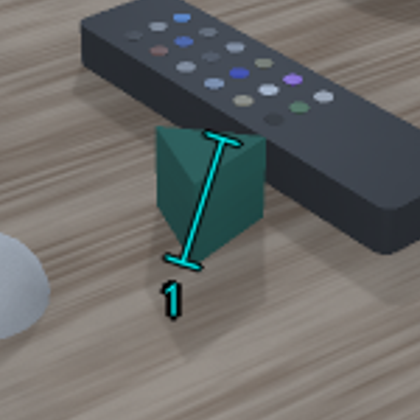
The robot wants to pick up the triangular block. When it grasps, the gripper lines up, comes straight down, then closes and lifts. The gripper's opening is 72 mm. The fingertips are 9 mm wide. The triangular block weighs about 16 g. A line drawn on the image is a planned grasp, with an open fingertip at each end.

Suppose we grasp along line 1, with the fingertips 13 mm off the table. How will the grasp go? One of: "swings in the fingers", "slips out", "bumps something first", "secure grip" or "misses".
secure grip
